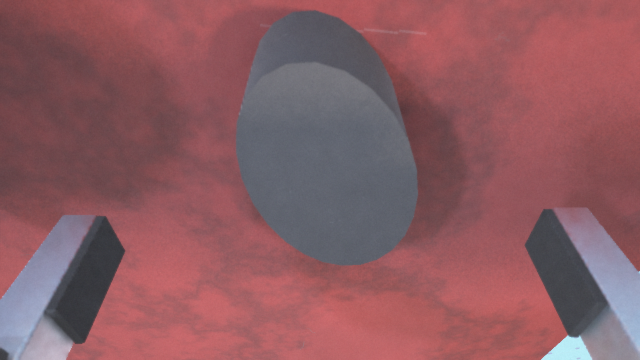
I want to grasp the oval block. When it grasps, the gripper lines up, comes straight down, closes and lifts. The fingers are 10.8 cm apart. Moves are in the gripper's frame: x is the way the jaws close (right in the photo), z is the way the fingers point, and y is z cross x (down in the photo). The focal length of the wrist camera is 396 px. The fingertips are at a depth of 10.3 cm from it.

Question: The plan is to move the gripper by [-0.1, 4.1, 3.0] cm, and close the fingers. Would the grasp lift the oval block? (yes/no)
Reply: no
